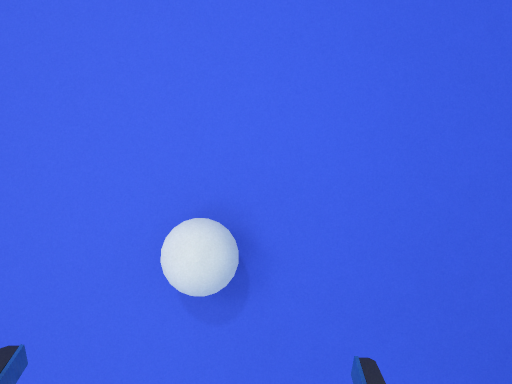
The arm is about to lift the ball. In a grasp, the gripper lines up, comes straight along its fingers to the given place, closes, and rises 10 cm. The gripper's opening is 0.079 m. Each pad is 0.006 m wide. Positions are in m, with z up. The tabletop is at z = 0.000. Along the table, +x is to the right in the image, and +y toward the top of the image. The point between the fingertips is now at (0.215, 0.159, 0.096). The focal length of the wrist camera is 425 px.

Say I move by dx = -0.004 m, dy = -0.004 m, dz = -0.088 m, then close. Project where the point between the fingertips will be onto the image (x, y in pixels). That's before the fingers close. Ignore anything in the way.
(205, 315)

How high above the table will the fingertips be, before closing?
0.008 m

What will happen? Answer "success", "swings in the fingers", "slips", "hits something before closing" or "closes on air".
closes on air

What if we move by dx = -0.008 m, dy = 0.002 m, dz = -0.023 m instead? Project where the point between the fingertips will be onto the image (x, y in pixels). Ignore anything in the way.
(173, 330)

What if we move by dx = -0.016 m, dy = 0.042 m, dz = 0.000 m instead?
(132, 187)
